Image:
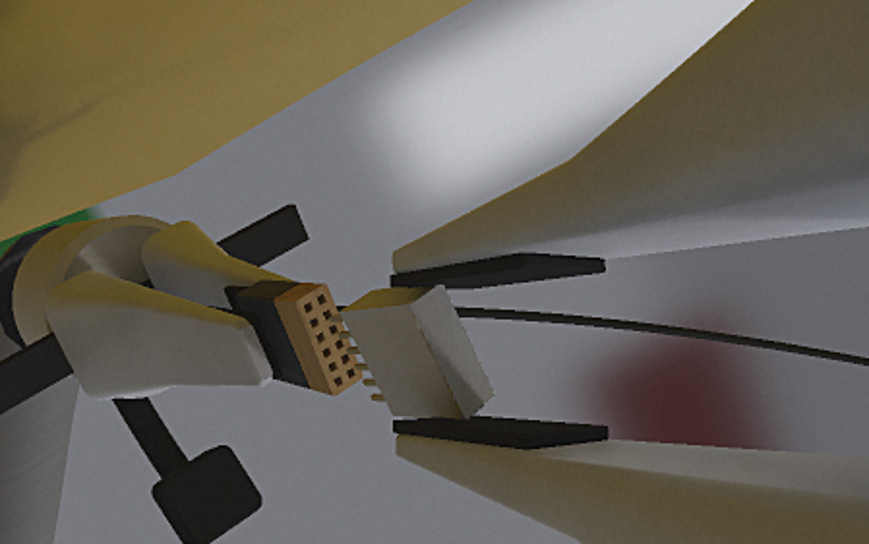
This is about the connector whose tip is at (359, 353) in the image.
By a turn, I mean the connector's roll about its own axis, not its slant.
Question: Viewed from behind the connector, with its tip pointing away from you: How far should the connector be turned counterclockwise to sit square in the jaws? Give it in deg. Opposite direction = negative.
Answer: -30
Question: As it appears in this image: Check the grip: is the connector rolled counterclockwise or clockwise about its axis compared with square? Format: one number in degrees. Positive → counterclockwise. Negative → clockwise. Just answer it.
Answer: +30
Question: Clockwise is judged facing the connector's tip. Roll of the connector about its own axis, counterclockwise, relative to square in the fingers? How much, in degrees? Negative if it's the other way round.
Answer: -30
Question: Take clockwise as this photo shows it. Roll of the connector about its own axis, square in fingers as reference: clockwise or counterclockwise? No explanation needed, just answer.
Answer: Counterclockwise
